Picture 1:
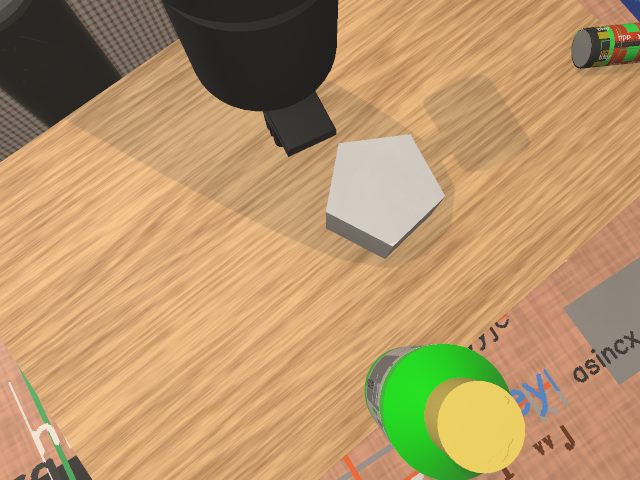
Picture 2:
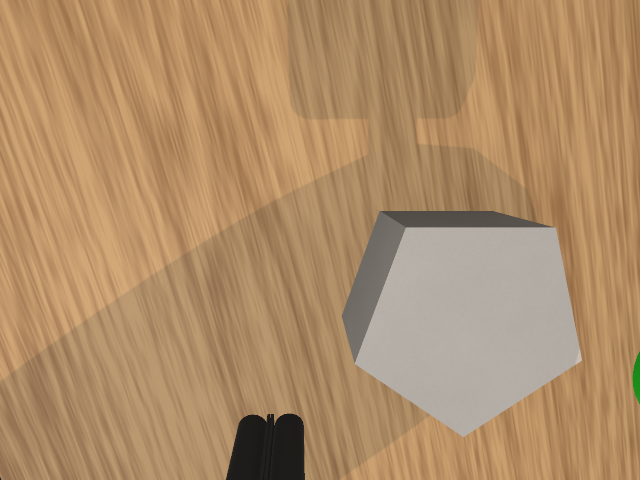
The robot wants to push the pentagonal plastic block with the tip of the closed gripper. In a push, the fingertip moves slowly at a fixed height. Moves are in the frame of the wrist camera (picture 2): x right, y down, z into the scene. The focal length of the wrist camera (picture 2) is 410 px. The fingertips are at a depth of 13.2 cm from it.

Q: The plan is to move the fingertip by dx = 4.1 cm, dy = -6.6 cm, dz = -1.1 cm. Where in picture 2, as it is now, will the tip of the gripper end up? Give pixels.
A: (405, 228)

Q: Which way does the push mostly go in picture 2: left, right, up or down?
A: up

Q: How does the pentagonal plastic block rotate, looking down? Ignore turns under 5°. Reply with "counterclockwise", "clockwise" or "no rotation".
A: clockwise
